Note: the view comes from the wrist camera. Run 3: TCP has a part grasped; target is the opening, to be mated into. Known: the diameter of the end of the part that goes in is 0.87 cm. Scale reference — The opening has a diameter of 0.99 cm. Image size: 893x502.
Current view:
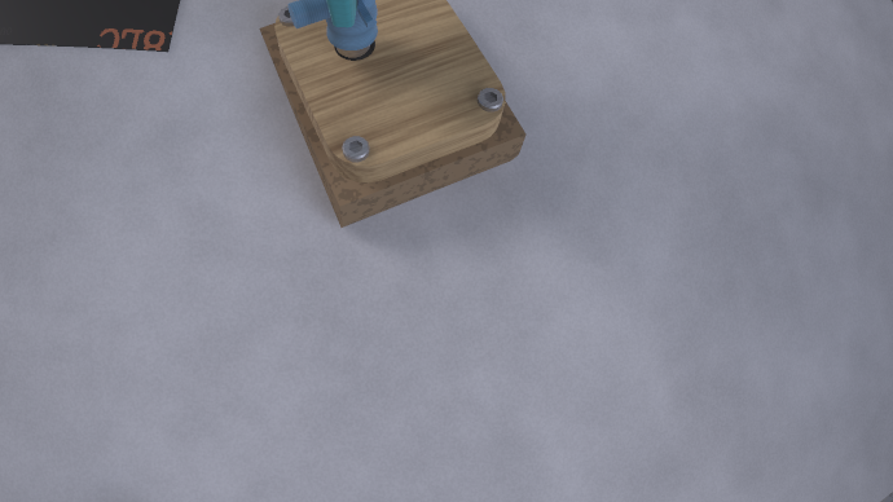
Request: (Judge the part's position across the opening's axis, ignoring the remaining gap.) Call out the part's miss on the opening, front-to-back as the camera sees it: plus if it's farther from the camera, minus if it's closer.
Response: -2.3 mm

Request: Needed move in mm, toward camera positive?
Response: -2.3 mm

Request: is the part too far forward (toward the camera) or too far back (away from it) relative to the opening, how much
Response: too far forward, 2.3 mm
